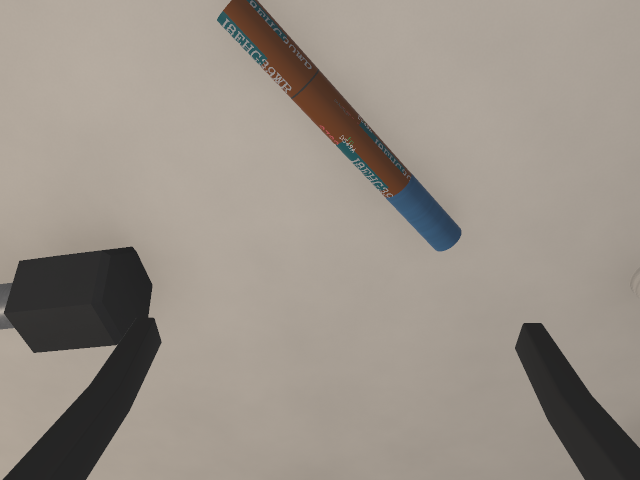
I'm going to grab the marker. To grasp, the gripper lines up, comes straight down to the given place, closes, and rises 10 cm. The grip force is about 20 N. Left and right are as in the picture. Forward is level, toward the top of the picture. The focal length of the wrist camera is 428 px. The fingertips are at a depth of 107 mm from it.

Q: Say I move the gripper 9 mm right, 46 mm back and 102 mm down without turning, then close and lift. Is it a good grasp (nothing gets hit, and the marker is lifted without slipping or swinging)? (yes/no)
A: no

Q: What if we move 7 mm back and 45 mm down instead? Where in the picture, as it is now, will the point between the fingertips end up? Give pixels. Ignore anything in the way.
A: (335, 253)

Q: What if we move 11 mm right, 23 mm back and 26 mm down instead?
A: (367, 327)

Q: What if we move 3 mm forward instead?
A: (335, 324)

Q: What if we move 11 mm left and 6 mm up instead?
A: (290, 349)

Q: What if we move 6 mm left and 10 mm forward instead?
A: (311, 302)

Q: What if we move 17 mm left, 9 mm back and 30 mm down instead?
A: (283, 285)

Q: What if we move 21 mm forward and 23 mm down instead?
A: (337, 214)
